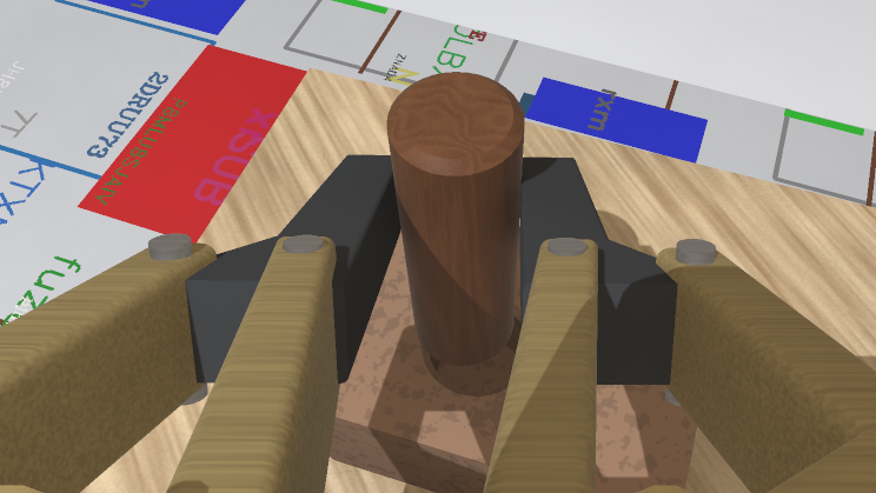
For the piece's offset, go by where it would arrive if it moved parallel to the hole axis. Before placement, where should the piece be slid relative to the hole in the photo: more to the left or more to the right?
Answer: It should be slid more to the right.

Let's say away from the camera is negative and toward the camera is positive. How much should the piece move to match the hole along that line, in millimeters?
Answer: +2.5 mm

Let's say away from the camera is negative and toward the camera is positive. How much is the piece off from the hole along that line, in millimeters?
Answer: -2.5 mm
